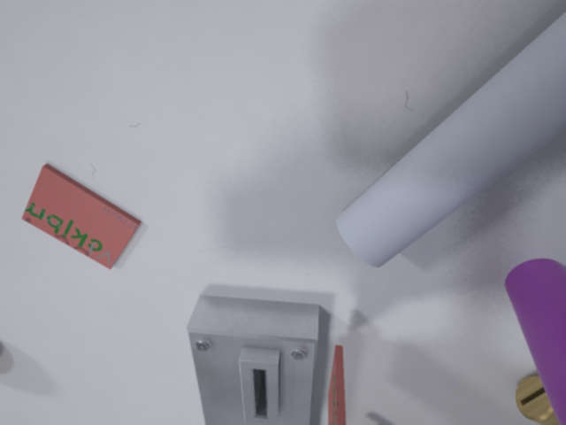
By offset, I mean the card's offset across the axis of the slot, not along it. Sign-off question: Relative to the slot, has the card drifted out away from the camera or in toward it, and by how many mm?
In toward the camera, 17.1 mm
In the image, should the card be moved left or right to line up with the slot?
Left
